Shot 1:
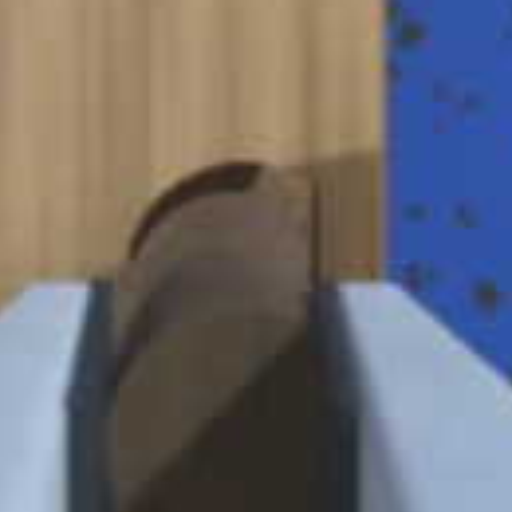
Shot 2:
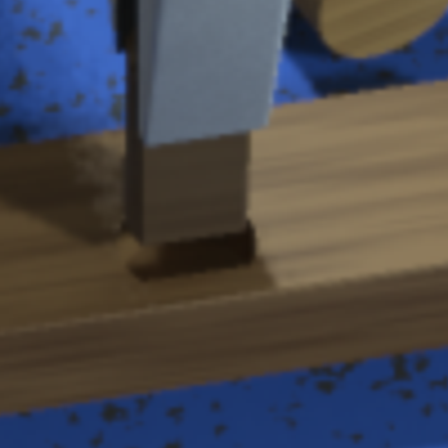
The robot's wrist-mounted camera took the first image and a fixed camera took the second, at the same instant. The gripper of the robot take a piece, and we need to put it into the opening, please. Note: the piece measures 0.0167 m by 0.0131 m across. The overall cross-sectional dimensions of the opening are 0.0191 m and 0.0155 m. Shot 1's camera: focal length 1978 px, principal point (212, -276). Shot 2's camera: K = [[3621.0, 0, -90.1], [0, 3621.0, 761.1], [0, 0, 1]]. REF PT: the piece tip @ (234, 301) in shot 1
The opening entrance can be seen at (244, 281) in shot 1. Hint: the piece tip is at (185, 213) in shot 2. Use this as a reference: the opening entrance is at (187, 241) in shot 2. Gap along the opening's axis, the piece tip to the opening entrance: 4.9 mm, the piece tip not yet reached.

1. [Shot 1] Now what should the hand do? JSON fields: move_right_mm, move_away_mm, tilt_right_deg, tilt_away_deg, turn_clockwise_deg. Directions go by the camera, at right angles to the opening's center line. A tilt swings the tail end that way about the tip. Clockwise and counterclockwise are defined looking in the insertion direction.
{"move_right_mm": 0.8, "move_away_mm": -0.1, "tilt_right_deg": 0, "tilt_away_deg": 0, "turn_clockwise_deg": 0}
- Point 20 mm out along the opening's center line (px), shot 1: (249, 363)
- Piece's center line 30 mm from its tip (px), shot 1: (241, 443)
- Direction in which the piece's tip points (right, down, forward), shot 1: [0.00, 0.00, 1.00]
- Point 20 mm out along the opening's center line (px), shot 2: (189, 138)
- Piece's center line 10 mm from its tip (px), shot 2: (187, 161)
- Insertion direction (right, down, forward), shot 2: [0.04, 0.57, 0.82]
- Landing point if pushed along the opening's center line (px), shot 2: (185, 237)
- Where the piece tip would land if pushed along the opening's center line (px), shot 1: (234, 283)
